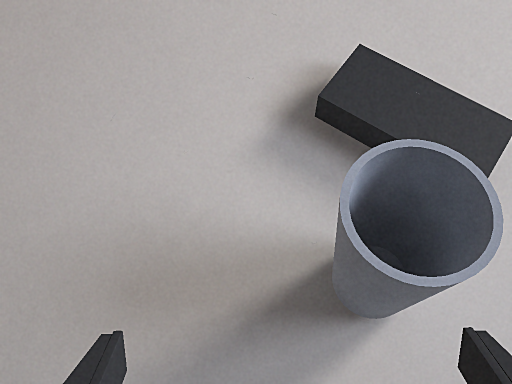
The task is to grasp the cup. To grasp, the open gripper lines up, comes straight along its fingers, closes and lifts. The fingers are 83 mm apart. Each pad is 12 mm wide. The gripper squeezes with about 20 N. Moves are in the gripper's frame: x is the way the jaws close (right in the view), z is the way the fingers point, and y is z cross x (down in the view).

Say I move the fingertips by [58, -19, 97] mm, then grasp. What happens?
It's held firmly, and lifts cleanly.
